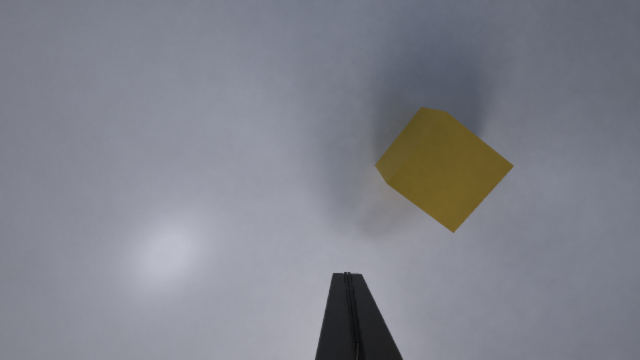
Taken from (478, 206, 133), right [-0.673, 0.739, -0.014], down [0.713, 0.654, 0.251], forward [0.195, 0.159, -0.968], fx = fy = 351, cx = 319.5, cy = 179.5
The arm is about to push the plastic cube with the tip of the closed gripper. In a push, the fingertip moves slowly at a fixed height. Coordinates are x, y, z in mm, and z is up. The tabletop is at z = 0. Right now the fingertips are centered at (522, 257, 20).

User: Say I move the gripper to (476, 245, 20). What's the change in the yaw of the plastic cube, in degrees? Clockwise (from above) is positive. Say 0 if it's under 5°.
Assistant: 23
